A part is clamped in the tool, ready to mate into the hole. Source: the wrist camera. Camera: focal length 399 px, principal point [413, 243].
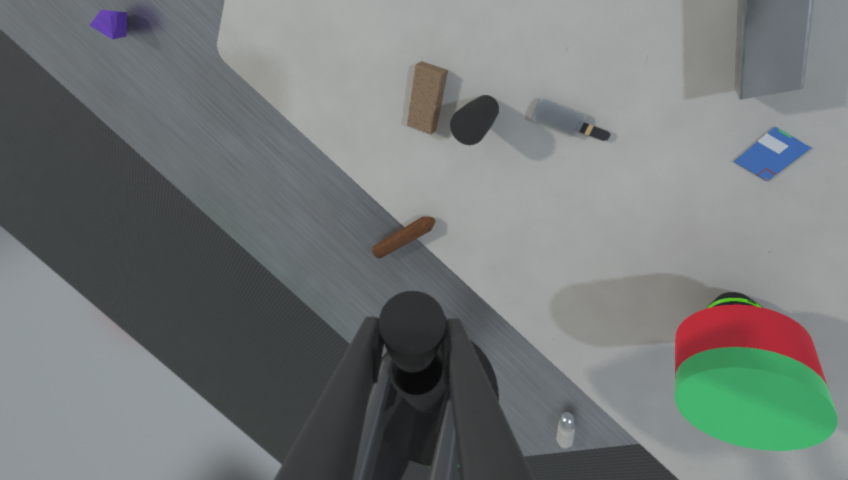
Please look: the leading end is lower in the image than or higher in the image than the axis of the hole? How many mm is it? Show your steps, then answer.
Leading end at [412, 350], hole at [417, 368]
Gap along the axis ≈ 10.6 mm
Pushed straight in, it lands at [417, 358]
Its miss has a component of 9.9 px toward the top of the picture
Scale that way ≈ 2.53 px/mm
Offset = 9.9 / 2.53 = 3.9 mm
Answer: Higher, 3.9 mm
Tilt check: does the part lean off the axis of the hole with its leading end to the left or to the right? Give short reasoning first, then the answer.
Leading end at [412, 350]
30 mm back along its center line: [412, 322]
If it were straight, that would be at [394, 321]
The difference has a component of 17.1 px to the right
At about 3.13 px/mm, that's 17.1 / 3.13 = 5.5 mm
Its rear end leans asin(5.5 / 30) = 11° that way, so its leading end points to the left
Answer: Left
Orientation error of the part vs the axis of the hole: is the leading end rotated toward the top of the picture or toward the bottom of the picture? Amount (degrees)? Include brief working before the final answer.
Leading end at [412, 350]
30 mm back along its center line: [412, 322]
If it were straight, that would be at [394, 321]
The difference has a component of 1.5 px toward the bottom of the picture
At about 3.03 px/mm, that's 1.5 / 3.03 = 0.5 mm
Its rear end leans asin(0.5 / 30) = 1° that way, so its leading end points toward the top of the picture
Answer: Up, 1°
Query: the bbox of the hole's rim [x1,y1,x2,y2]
[391, 342, 442, 395]
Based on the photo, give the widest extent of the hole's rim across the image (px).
53 px
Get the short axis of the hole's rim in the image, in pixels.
50 px
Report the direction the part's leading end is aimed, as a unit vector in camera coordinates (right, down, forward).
[0.00, 0.52, 0.86]
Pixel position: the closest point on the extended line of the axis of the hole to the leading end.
[412, 360]
